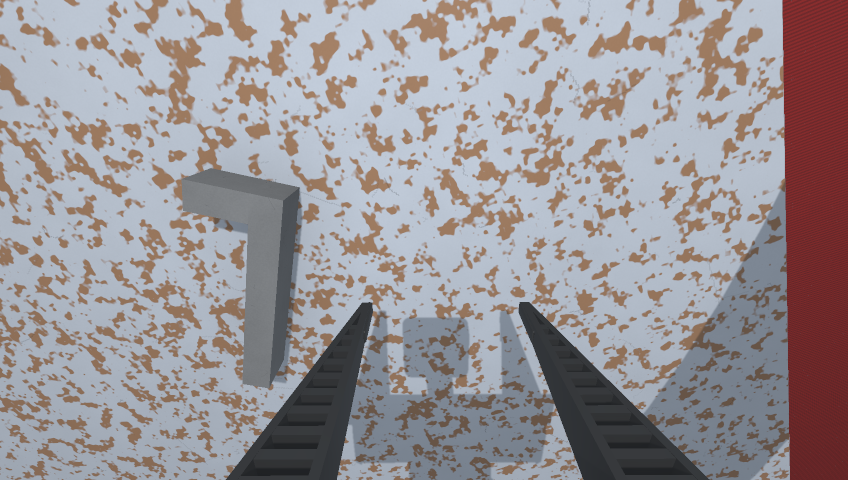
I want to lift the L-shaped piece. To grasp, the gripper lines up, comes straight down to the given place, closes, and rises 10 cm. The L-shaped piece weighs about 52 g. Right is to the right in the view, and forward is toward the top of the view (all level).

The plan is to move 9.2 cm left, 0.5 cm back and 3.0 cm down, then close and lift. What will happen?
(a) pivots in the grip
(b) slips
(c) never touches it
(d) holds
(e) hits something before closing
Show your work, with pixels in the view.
Open fingertips: (209, 284) and (333, 284)
Their height above the table: 1.7 cm
Way in: clear.
The fingers overlap it by 0.7 cm from their tips.
Width at the pads: 1.7 cm
Once gripped, the pads press on it about 10° from head-on.
Weight: about 52 g
Center of mass: (262, 273), 0.5 cm horizontally from the middle of where it's gripped
The pads can hold that.
Answer: d

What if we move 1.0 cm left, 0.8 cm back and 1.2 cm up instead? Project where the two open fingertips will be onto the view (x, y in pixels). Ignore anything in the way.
(348, 337) and (501, 337)

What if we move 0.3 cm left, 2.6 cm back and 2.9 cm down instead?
(377, 317) and (496, 317)

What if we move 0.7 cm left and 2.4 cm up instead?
(345, 341) and (514, 341)
